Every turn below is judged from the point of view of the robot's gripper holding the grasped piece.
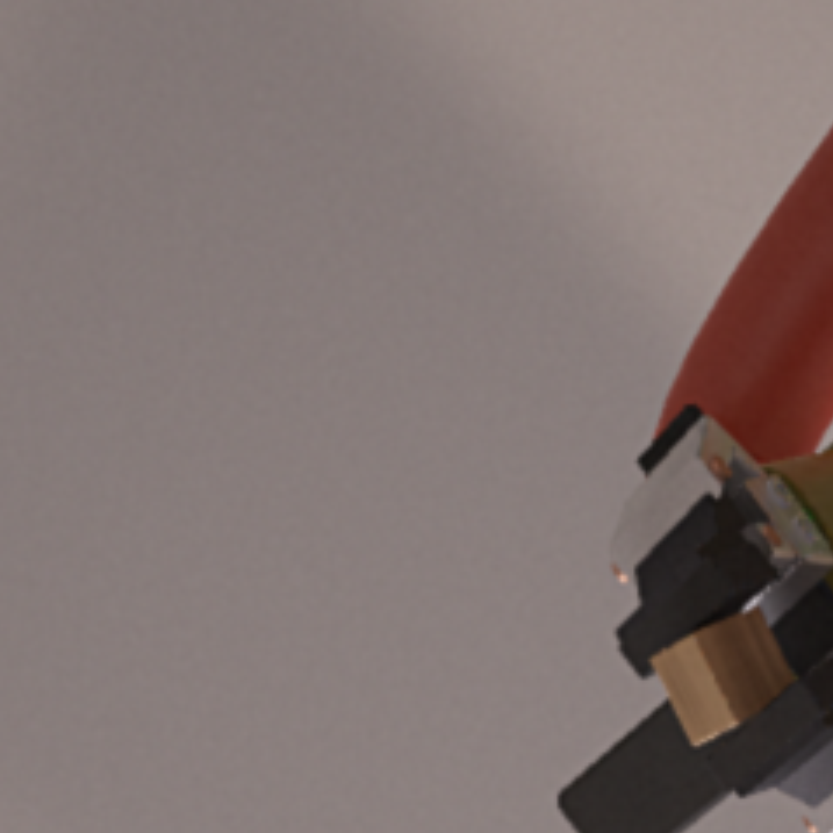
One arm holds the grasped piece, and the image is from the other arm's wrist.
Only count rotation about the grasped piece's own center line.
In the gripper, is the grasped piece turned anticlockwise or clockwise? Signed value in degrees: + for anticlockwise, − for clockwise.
12.3
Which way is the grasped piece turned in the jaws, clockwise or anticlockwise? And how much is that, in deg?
anticlockwise, 12.3°
